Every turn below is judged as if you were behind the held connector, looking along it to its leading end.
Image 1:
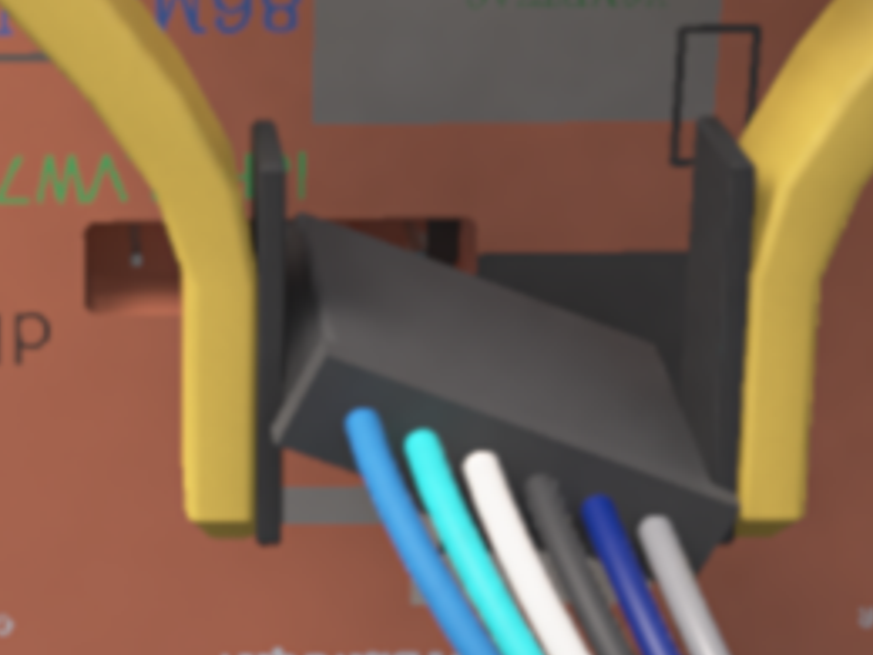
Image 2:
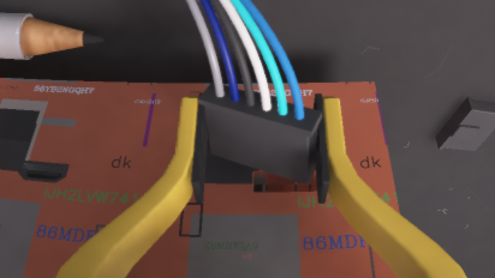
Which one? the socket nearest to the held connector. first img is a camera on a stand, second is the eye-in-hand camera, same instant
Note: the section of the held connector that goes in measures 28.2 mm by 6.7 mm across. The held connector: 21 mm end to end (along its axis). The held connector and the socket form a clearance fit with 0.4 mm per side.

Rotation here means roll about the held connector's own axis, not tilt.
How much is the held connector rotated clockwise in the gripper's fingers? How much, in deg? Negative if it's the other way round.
25
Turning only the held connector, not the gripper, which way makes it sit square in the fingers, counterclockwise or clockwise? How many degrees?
25° counterclockwise
